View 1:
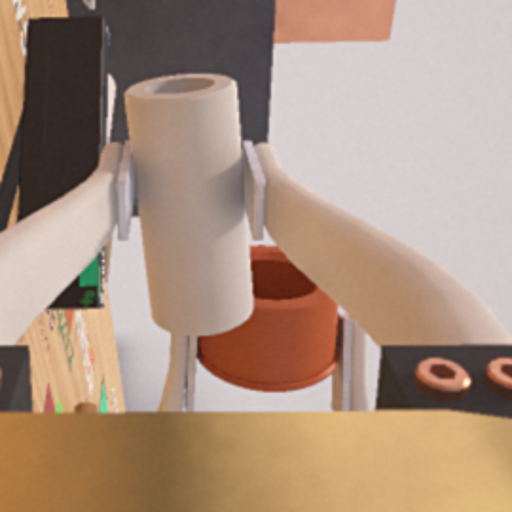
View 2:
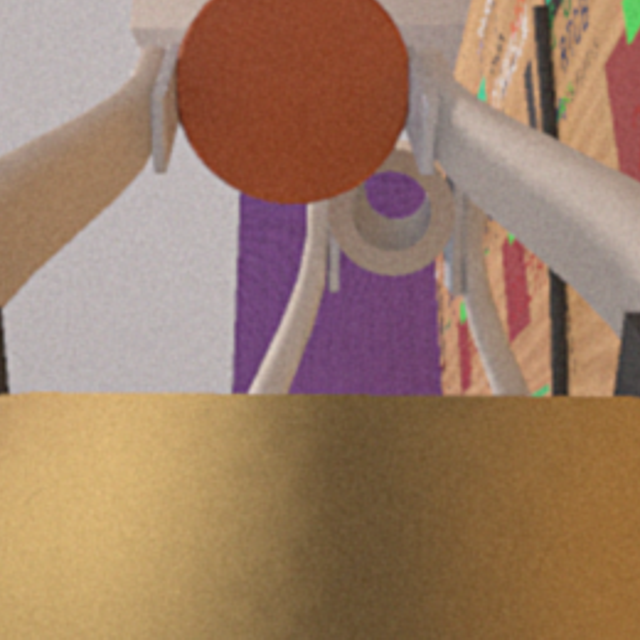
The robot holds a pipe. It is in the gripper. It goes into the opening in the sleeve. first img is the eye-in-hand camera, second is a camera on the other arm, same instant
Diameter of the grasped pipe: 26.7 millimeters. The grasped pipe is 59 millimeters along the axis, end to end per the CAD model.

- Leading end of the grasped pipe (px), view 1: x=202, y=308
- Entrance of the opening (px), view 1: x=269, y=274
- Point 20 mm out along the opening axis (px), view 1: x=272, y=210
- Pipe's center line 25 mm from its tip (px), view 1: x=193, y=219
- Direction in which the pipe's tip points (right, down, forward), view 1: [0.09, 0.96, 0.28]
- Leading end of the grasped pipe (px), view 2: x=391, y=211
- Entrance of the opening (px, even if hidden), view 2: x=294, y=86
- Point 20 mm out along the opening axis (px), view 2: x=295, y=87
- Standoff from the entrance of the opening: 3.2 mm
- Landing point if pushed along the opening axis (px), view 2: x=392, y=213
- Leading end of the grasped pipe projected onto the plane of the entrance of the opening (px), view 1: x=201, y=319
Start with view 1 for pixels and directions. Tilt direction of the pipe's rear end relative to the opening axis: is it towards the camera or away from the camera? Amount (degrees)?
1° towards
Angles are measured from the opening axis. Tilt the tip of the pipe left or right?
Left
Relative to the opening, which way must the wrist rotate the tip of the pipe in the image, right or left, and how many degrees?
Left, 6 degrees
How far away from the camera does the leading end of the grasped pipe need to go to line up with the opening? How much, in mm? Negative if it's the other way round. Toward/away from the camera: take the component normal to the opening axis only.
27.9
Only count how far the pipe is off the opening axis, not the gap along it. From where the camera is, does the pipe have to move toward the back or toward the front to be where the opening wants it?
back
